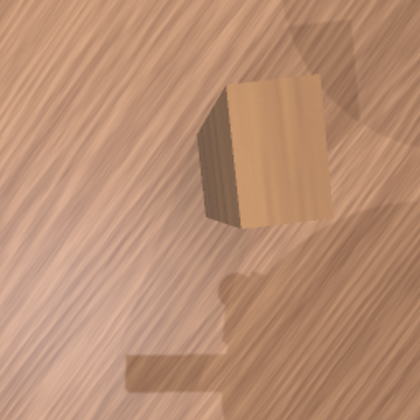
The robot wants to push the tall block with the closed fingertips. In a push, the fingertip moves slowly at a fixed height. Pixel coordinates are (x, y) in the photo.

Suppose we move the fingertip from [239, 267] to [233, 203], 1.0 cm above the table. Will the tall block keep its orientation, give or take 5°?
Yes

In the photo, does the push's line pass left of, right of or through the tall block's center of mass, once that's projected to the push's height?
Through it

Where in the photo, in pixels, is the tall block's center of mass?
[247, 165]
